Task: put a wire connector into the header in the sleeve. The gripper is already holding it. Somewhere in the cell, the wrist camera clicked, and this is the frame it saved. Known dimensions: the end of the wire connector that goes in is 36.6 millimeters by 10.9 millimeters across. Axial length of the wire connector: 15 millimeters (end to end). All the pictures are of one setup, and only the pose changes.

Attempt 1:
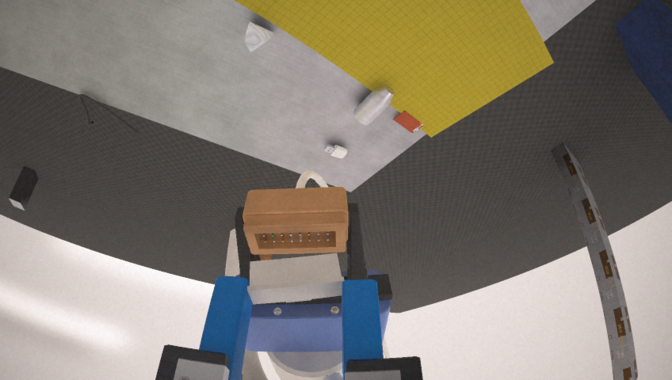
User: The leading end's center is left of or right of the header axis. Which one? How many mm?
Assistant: 0.0 mm
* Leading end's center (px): (294, 264)
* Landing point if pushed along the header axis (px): (295, 240)
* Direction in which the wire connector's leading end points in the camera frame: [-0.15, -0.65, 0.75]

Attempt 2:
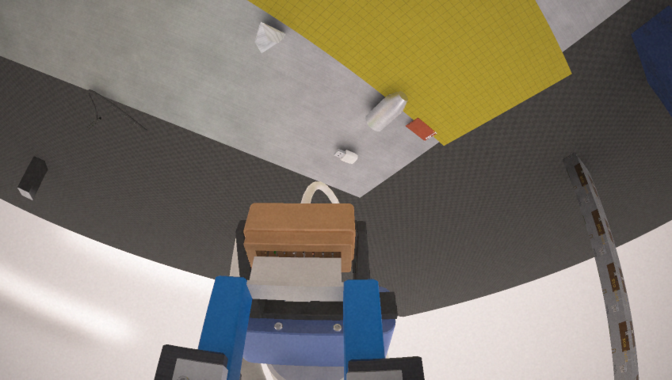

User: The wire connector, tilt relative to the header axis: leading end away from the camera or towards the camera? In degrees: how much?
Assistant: 0°

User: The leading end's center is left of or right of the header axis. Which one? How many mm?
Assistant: 0.0 mm
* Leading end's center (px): (298, 264)
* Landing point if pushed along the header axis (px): (298, 259)
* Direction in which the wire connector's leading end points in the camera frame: [0.00, -0.65, 0.76]

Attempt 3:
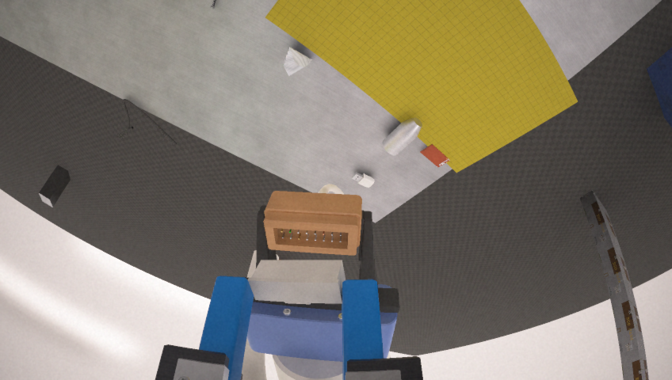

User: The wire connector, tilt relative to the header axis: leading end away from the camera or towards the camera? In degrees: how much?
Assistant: 6° away

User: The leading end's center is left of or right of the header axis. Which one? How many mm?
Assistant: 0.6 mm left
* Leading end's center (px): (302, 269)
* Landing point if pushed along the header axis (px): (310, 234)
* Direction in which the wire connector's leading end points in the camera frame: [0.17, -0.44, 0.88]

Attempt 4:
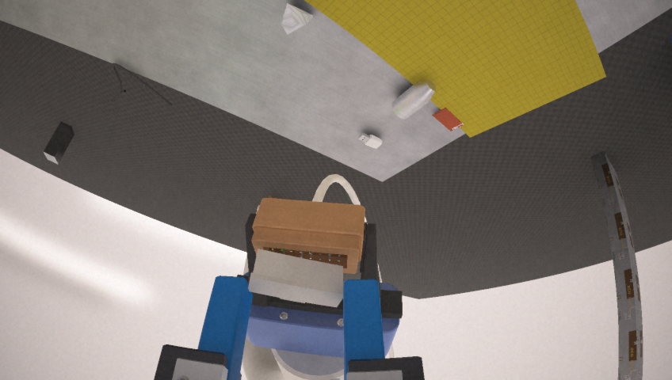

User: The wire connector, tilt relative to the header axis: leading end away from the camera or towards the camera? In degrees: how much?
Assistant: 6° away

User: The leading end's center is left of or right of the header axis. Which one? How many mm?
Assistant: 2.3 mm left
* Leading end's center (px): (298, 264)
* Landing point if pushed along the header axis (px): (300, 256)
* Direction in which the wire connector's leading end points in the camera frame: [0.00, -0.65, 0.76]
